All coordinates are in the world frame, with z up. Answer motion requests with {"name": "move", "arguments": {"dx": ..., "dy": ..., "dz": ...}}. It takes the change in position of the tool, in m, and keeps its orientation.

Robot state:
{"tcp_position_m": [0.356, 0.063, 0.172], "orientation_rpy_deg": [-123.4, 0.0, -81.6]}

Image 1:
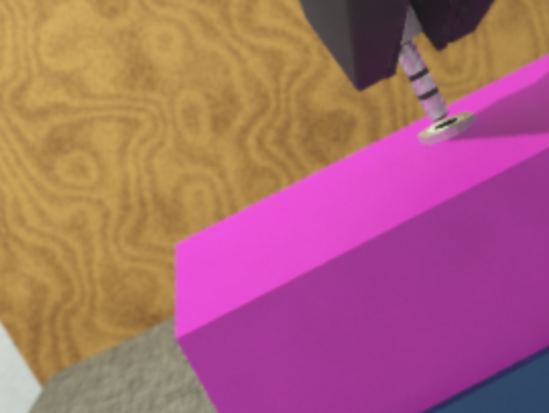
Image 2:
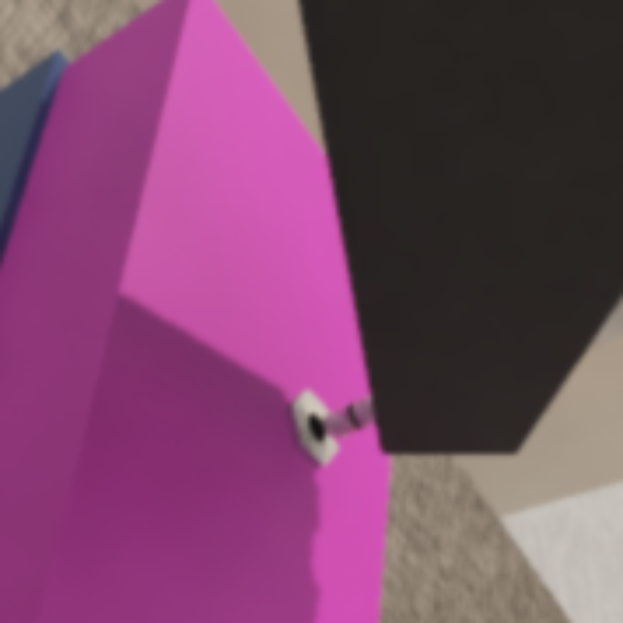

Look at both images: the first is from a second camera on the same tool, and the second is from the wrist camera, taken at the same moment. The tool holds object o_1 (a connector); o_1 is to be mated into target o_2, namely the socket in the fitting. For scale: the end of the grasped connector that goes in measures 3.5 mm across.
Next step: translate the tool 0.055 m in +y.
{"name": "move", "arguments": {"dx": 0.000, "dy": 0.055, "dz": 0.000}}
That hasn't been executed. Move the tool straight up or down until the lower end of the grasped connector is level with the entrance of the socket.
{"name": "move", "arguments": {"dx": 0.000, "dy": 0.000, "dz": -0.001}}
